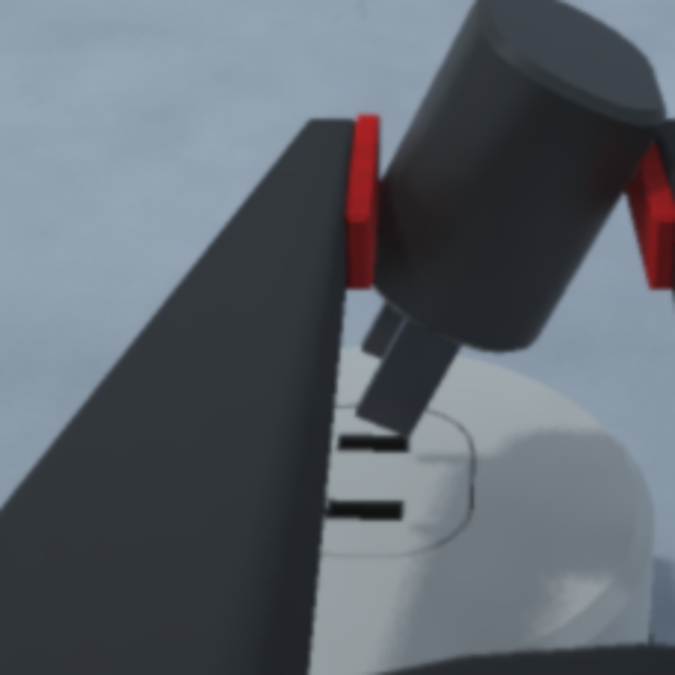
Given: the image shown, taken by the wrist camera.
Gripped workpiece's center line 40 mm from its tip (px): (555, 80)
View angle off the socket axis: 55.3°

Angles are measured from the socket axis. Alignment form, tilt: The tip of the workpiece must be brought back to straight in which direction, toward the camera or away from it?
The tip must be brought back 2.3° toward the camera.

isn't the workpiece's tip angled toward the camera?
no
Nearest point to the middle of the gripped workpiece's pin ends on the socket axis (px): (367, 379)

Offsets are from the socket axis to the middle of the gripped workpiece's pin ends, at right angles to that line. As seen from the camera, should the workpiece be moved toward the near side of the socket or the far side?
far

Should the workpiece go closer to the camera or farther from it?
Farther

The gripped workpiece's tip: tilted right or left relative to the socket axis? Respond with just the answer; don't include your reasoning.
Left

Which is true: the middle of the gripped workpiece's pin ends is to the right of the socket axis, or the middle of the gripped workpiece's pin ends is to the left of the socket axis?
Right

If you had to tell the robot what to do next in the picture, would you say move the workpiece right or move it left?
I'd say move it left.
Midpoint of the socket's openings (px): (369, 475)
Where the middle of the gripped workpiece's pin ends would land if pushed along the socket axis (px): (384, 488)
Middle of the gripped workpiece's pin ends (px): (383, 391)

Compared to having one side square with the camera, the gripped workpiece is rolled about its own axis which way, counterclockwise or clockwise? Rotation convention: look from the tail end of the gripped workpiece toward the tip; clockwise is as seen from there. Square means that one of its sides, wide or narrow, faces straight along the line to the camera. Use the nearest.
Counterclockwise
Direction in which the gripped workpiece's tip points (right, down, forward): [-0.44, 0.83, 0.34]
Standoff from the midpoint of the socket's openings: 12.3 mm
